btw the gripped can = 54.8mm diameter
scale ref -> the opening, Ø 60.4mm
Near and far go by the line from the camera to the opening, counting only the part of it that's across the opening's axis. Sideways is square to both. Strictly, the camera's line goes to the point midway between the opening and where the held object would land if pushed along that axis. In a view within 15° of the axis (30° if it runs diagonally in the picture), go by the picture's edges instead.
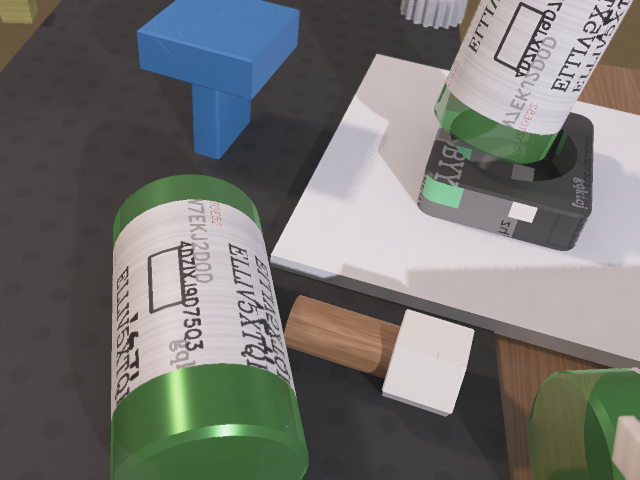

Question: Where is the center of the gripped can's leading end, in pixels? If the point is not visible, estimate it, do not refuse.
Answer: (487, 133)
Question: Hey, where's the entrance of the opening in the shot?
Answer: (513, 140)
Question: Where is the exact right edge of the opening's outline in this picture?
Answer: (577, 158)
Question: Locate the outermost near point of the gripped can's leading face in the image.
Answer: (482, 153)
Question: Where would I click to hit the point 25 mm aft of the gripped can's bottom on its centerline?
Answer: (512, 83)
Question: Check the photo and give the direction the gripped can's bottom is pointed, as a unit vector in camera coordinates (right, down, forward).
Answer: [-0.30, 0.78, 0.55]
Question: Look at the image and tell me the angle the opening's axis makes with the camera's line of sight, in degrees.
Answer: 58
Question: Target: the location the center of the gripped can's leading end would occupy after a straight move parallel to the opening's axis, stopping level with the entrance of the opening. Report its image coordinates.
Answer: (484, 145)
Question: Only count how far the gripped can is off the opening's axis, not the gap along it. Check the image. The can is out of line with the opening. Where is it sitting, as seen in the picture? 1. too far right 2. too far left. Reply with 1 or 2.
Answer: 2
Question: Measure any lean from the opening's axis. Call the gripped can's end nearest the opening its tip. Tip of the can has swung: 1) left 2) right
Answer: 1
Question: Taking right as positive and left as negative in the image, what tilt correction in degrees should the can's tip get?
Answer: 8°
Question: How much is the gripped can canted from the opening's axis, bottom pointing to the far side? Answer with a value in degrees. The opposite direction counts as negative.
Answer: -13
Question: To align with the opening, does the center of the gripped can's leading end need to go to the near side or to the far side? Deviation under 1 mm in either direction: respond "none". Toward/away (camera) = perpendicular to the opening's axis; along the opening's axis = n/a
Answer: far side
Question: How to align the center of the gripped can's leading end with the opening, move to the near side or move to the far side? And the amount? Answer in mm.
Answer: 10.4 mm to the far side
